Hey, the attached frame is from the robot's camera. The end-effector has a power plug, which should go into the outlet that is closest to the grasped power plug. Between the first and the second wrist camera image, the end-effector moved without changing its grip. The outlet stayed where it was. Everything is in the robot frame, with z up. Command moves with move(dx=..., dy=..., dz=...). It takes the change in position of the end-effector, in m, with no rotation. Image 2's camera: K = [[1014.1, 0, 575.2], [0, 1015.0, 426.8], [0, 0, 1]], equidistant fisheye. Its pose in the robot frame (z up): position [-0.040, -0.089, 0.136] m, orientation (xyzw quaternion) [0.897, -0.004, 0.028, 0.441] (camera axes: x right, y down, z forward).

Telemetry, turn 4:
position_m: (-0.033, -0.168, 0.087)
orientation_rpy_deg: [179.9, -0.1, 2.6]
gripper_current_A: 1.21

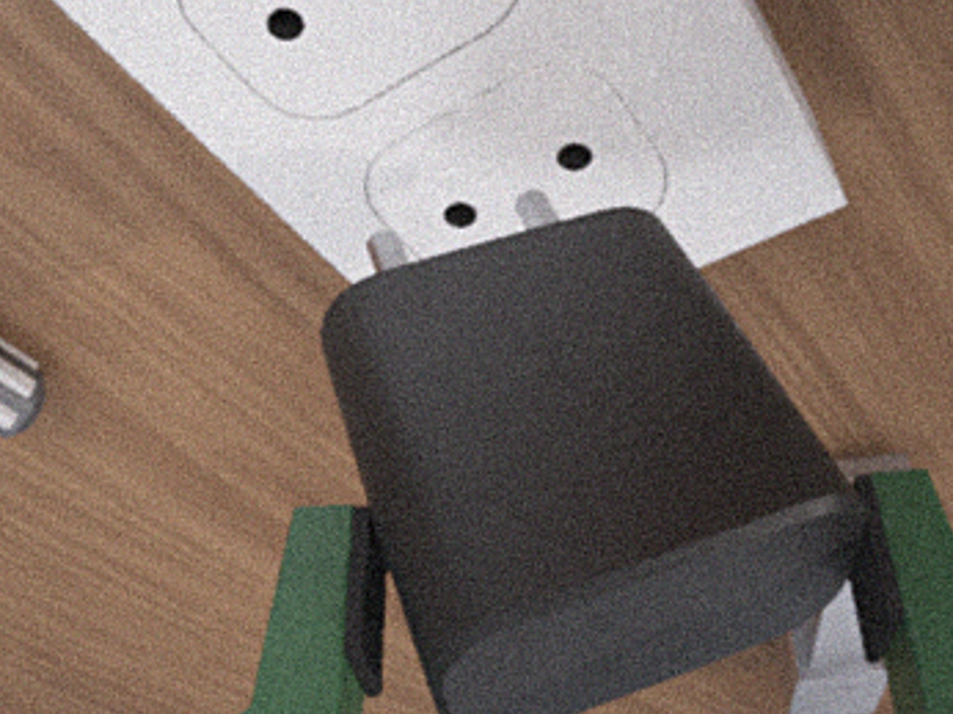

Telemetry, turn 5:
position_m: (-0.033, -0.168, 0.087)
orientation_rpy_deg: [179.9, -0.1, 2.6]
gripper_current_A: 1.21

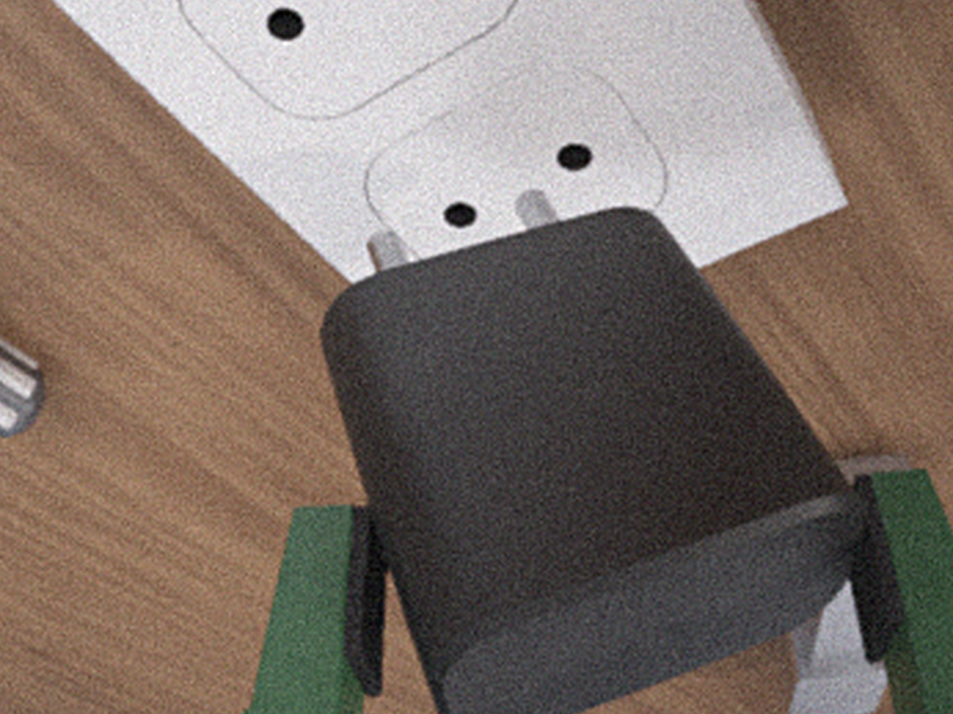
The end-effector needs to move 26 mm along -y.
move(dx=0.000, dy=-0.026, dz=0.000)

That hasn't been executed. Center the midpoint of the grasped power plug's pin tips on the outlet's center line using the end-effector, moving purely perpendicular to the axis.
move(dx=0.007, dy=-0.008, dz=0.000)

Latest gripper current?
1.21 A
